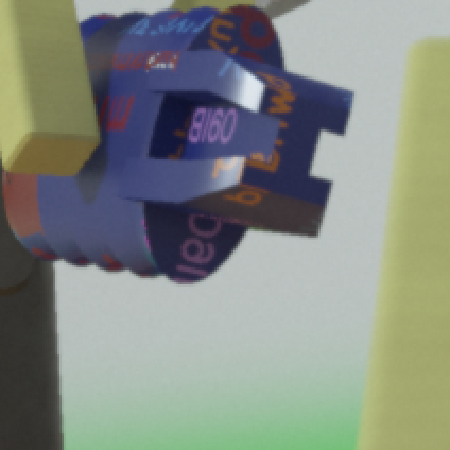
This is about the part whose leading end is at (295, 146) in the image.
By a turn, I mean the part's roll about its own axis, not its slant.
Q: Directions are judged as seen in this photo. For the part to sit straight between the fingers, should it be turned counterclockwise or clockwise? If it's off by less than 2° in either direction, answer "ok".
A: counterclockwise
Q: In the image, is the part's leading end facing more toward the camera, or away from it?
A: toward
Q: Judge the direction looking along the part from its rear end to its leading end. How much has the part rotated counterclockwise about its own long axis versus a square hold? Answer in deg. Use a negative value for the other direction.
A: +10
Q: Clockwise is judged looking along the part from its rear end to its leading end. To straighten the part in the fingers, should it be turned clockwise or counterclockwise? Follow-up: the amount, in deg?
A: 10° clockwise
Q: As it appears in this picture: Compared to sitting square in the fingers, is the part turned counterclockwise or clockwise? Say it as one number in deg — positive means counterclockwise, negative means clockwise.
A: -10
